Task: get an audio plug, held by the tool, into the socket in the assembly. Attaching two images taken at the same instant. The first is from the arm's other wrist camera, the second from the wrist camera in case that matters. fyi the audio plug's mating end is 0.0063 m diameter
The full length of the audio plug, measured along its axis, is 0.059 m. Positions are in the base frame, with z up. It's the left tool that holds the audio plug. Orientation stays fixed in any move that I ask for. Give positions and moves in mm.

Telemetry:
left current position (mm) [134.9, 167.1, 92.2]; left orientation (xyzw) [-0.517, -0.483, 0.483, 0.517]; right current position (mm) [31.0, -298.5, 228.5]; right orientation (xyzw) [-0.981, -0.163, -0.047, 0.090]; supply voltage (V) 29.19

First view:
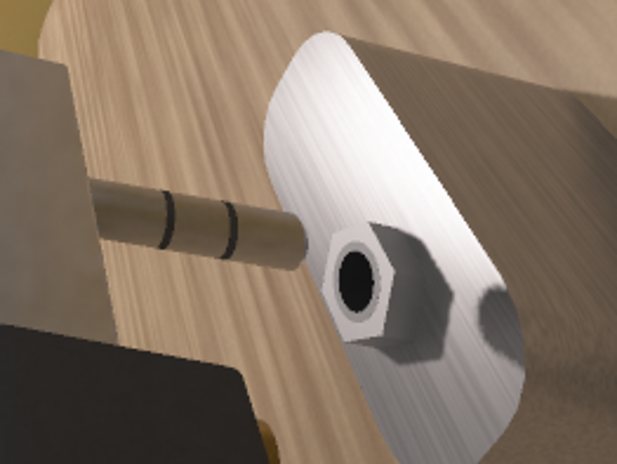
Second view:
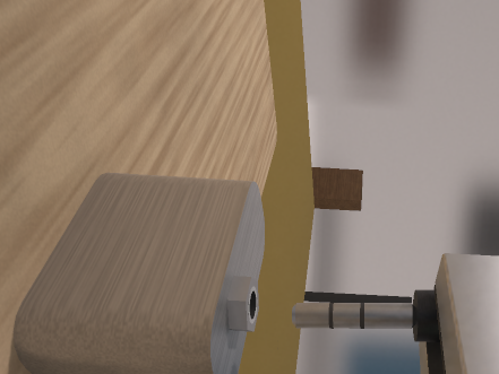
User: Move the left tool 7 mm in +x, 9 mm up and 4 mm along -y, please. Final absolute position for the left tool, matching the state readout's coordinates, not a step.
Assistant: [141.9, 163.1, 101.2]
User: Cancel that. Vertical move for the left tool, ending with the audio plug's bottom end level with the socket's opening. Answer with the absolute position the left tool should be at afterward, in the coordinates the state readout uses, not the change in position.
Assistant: [134.9, 167.1, 82.8]
